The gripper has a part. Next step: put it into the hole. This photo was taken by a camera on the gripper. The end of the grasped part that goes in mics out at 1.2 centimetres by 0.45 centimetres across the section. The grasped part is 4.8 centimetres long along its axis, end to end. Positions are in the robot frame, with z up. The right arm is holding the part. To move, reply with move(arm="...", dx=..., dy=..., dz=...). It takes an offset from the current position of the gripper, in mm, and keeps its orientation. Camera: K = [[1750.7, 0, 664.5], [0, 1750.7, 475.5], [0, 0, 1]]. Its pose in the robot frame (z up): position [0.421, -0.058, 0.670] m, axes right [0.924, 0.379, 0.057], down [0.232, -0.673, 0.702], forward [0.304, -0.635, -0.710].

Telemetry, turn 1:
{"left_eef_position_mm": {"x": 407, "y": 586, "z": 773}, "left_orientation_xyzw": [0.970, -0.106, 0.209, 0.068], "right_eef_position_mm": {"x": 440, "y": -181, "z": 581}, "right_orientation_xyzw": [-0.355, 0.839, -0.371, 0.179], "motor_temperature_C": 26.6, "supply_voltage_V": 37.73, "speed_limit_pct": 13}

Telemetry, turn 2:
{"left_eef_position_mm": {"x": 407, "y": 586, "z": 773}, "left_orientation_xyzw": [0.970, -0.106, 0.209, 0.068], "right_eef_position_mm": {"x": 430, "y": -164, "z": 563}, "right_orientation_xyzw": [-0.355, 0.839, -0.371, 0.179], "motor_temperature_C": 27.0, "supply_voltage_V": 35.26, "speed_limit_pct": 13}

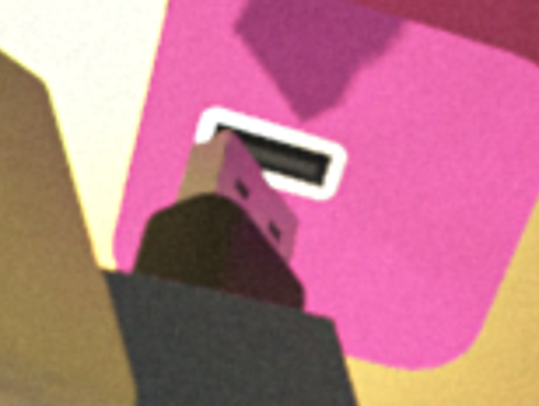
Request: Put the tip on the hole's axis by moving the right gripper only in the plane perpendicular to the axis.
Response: move(arm="right", dx=2, dy=-3, dz=0)

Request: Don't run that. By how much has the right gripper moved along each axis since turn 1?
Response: {"x": -10, "y": 17, "z": -18}

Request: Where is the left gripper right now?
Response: {"x": 407, "y": 586, "z": 773}
